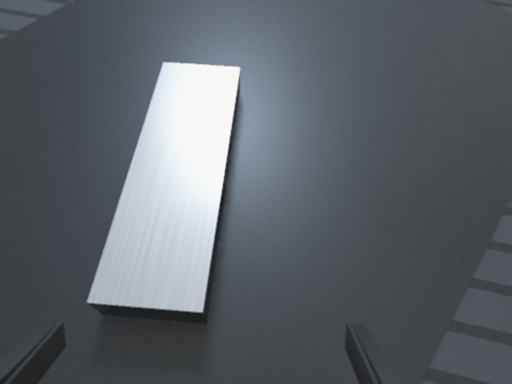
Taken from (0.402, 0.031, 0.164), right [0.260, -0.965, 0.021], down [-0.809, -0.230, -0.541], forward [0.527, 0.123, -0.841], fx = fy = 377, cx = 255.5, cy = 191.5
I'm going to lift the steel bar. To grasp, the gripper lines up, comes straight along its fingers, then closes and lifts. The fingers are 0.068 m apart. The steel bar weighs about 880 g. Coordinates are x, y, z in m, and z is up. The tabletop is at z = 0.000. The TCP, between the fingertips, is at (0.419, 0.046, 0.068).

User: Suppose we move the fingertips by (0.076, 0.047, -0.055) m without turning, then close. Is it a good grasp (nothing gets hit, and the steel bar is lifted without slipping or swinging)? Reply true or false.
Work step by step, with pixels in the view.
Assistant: Open fingertips: (106, 174) and (246, 176)
Their height above the table: 0.013 m
Way in: clear.
The fingers overlap it by 0.011 m from their tips.
Width at the pads: 0.045 m
Once gripped, the pads press on it about 5° from head-on.
Weight: about 880 g
Center of mass: (181, 171)
The pads can hold that.
Answer: true
